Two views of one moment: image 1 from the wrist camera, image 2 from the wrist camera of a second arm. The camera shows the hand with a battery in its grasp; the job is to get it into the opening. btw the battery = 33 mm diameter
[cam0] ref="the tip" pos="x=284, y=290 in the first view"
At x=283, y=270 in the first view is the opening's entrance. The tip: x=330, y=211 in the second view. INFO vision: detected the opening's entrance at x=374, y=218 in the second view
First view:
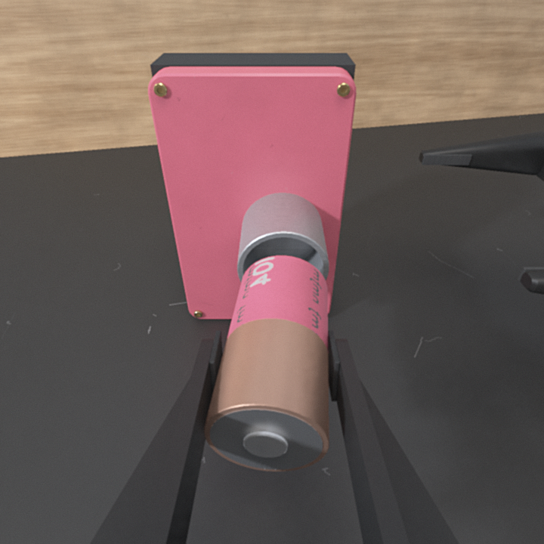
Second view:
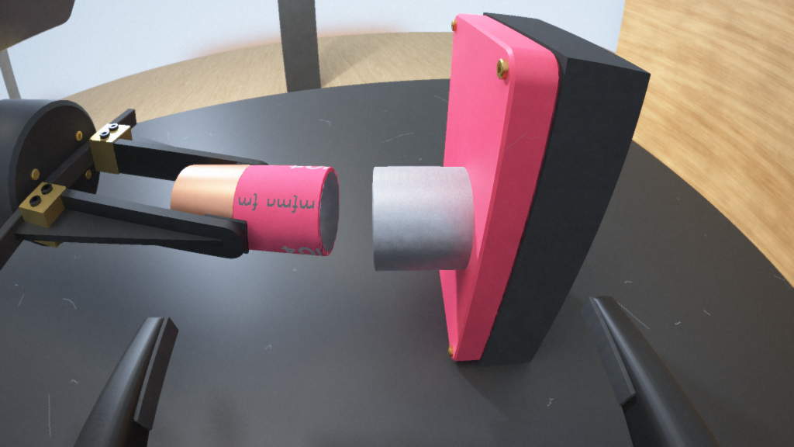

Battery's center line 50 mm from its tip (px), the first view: x=270, y=405
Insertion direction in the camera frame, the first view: [0.00, -0.62, 0.78]
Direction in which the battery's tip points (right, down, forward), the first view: [0.10, -0.61, 0.78]
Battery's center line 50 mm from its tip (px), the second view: x=214, y=205
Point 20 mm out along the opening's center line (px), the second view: x=321, y=219
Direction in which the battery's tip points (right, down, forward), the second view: [1.00, 0.06, -0.05]
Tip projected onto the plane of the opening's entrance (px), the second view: x=374, y=211
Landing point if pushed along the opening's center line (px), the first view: x=283, y=264
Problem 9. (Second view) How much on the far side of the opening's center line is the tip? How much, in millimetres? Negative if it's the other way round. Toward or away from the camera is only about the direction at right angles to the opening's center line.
-2.2
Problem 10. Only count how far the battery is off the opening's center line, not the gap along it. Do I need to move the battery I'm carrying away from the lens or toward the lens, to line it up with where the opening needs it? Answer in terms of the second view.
I need to move it away from the lens.
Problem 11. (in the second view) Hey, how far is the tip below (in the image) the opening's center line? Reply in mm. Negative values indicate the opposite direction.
-2.8
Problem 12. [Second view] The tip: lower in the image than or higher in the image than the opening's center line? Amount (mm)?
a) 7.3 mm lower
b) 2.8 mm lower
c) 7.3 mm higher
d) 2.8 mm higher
d
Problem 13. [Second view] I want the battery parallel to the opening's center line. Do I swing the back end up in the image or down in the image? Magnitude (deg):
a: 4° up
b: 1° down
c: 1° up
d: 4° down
d
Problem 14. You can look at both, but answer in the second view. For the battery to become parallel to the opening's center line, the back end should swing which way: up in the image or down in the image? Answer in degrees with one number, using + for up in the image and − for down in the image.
-4
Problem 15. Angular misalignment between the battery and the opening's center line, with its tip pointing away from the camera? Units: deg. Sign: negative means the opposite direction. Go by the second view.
-4
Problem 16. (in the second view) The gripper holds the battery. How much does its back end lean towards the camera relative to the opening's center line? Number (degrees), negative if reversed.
-4
